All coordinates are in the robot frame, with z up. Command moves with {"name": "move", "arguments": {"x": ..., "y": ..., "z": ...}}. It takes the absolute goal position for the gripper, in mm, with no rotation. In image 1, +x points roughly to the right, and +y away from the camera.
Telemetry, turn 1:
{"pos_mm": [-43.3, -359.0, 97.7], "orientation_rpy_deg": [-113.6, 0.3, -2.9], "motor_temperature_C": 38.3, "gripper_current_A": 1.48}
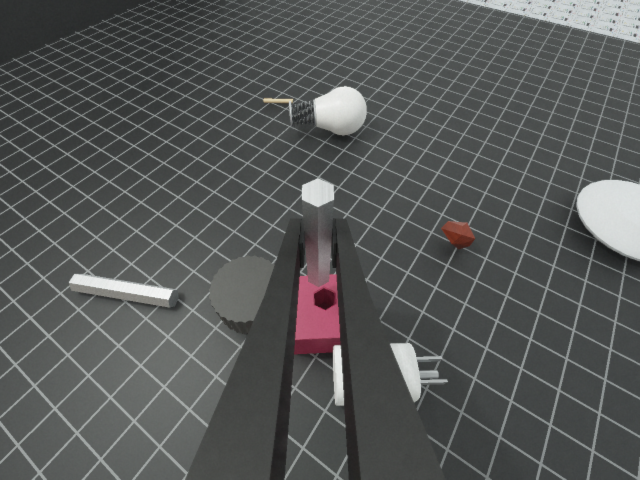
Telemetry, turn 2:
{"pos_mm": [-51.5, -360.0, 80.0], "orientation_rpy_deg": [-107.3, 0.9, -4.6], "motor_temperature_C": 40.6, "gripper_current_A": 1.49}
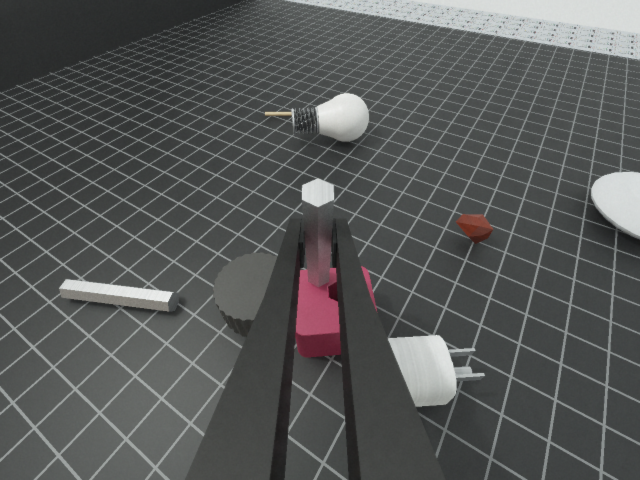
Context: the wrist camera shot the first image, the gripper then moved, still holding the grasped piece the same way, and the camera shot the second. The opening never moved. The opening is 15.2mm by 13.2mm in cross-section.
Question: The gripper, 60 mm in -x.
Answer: {"name": "move", "arguments": {"x": -111.5, "y": -360.0, "z": 80.0}}
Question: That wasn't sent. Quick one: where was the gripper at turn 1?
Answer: [-43.3, -359.0, 97.7]
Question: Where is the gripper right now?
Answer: [-51.5, -360.0, 80.0]
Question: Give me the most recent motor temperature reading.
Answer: 40.6 C
